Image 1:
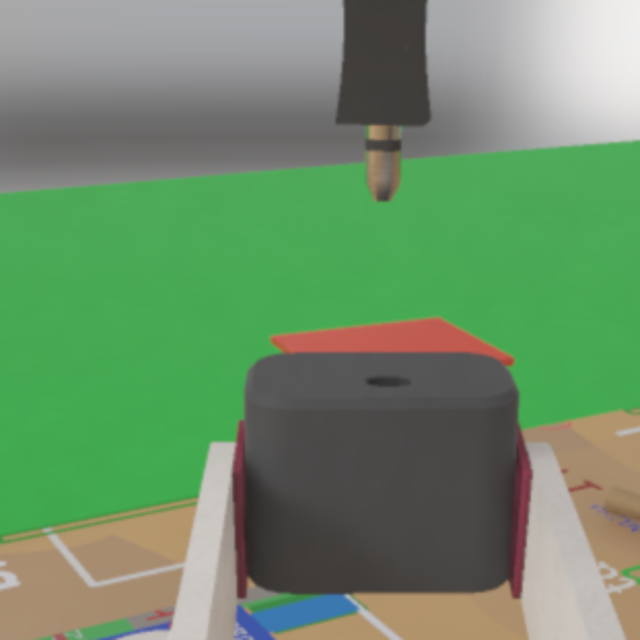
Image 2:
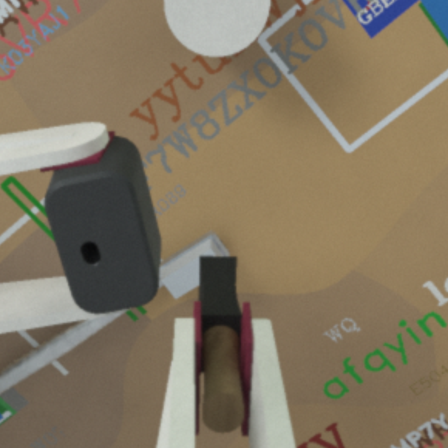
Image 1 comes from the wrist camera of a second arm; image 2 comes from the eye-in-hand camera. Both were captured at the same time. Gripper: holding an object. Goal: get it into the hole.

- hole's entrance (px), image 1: (389,380)
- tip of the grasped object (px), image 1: (382,200)
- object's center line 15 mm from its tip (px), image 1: (384,98)
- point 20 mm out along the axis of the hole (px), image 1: (391,234)
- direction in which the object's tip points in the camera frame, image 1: [0.00, 0.92, 0.39]
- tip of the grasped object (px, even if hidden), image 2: (216,261)
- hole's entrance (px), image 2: (90,253)
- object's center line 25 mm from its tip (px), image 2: (218,311)
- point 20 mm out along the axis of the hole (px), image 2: (83,289)
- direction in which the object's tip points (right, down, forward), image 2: [0.02, -0.50, 0.86]
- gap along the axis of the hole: 18.6 mm
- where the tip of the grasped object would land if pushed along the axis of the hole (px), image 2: (214,229)
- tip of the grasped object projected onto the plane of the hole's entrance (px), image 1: (380,319)

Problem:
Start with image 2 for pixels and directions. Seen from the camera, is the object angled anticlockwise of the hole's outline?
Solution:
No

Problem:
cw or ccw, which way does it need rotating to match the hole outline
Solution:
ccw

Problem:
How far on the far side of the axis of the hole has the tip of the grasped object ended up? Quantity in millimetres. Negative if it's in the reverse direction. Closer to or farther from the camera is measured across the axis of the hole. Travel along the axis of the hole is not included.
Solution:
-9.4

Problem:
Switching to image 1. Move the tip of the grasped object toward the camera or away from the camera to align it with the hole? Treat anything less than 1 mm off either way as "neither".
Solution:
toward

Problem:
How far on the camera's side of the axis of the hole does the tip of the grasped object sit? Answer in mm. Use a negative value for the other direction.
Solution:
-31.6
